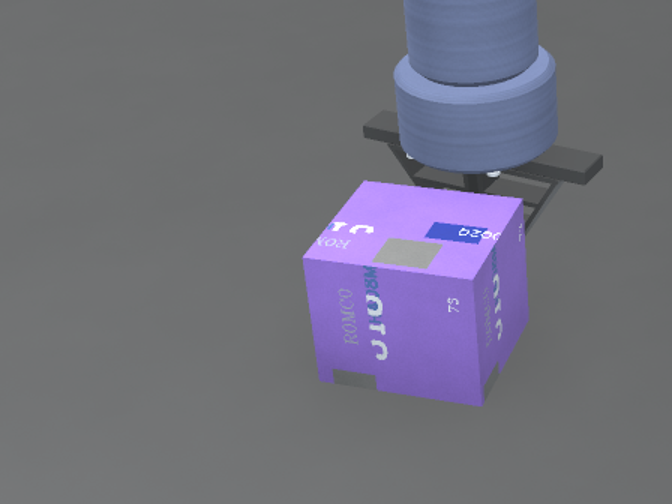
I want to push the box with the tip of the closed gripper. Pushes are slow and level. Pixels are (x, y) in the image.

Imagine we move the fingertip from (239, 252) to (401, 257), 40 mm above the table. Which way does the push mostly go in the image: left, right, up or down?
right

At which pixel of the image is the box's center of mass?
(421, 289)

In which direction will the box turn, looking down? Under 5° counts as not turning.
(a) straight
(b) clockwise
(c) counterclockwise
a
